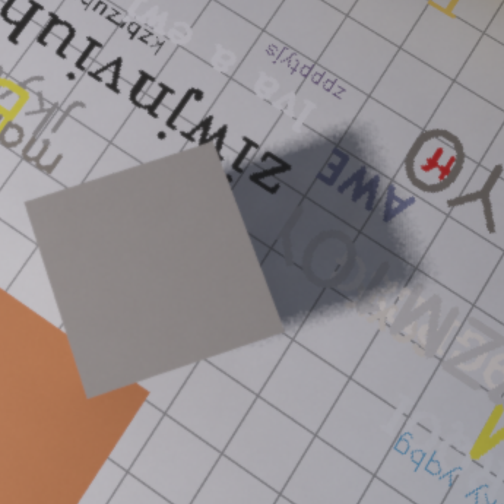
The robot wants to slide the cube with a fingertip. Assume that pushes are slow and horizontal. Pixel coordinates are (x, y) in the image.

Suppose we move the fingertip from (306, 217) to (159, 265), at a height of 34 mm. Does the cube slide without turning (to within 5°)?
Yes
